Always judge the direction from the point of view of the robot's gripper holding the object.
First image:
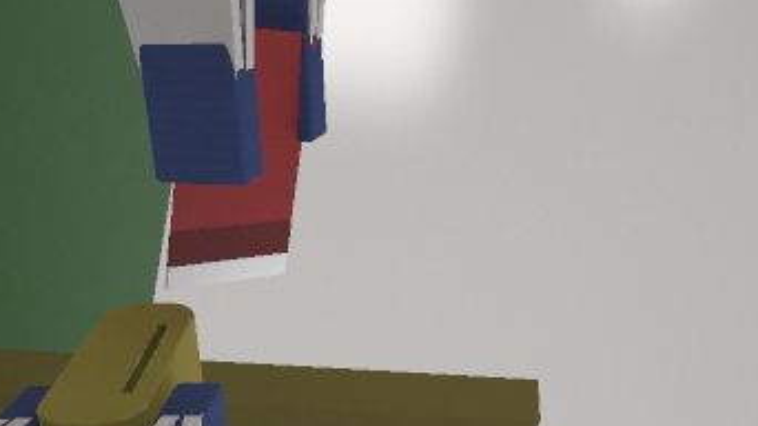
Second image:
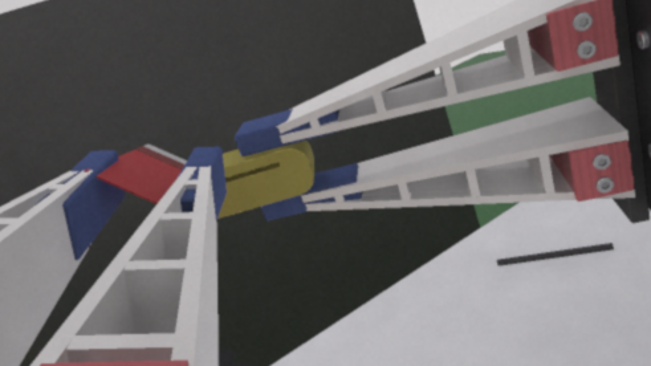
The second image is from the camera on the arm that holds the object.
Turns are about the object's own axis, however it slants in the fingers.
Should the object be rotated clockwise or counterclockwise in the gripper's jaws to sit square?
counterclockwise
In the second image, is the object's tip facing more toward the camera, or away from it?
away
